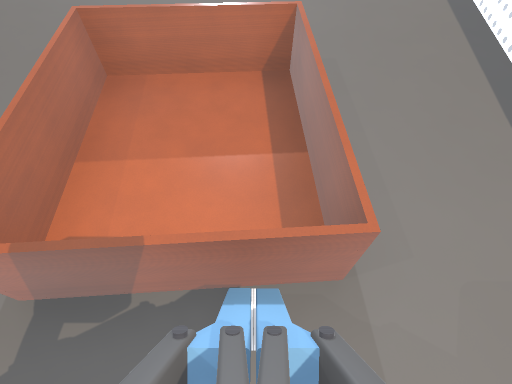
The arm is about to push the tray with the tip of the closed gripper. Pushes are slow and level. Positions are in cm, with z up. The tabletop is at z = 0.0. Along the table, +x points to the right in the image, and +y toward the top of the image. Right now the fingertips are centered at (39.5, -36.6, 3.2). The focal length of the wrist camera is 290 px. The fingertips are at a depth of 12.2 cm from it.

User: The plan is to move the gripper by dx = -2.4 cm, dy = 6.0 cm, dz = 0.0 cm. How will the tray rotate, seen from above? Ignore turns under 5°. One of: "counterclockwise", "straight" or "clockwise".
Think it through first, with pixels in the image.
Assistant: The push goes from (253, 308) to (209, 190).
In the image, it goes mostly up.
The center of mass is at (189, 133). Projected to the push's height, it's at (186, 119).
The push's line passes through the center of mass.
Pushing up, through the center of mass, slides it with almost no turn.
Answer: straight
